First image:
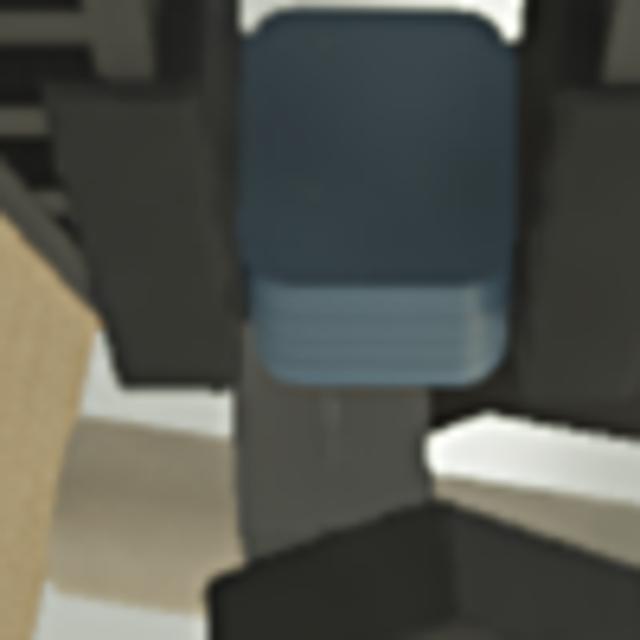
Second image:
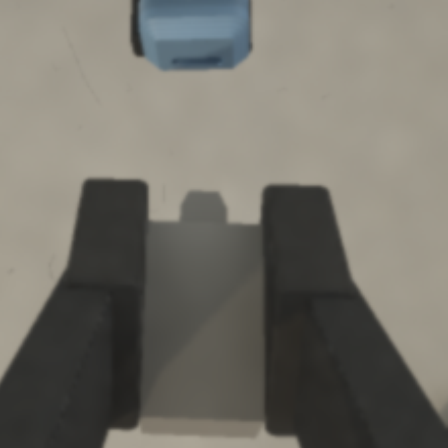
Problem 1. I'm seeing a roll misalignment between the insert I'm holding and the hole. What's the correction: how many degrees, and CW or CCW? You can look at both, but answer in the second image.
5° CCW
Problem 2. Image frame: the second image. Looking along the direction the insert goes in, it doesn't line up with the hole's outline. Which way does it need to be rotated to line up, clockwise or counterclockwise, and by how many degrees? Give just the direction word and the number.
counterclockwise 5
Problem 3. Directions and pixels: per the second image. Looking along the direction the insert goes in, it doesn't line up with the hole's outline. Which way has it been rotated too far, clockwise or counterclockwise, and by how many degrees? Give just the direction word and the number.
clockwise 5
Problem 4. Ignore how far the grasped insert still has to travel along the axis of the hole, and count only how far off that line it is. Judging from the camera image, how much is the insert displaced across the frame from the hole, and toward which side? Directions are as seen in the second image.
0.9 mm toward the right
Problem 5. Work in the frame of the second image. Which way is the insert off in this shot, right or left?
It's off to the right.
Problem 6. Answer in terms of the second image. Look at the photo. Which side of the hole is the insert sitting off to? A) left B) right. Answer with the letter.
B
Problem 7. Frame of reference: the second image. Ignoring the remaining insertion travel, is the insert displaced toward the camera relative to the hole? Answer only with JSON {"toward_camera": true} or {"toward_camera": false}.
{"toward_camera": false}
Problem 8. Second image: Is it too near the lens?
No
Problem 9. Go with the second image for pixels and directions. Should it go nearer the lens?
Yes
